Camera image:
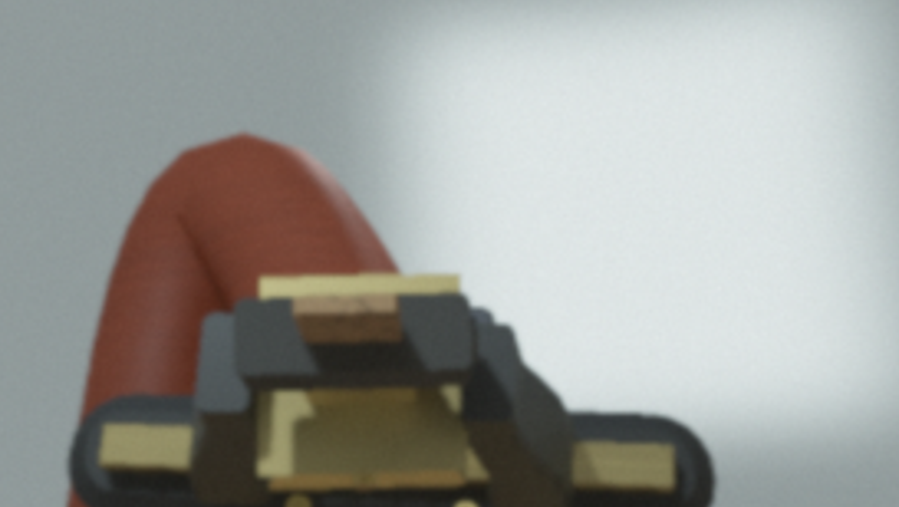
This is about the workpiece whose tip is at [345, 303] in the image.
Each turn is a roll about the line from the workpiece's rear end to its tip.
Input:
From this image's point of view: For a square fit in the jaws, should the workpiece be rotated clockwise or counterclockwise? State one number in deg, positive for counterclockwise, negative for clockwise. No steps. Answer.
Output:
-4

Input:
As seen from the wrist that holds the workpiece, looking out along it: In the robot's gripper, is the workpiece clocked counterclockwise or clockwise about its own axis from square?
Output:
Clockwise

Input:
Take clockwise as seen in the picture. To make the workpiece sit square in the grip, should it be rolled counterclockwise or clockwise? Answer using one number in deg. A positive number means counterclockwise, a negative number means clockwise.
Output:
-4
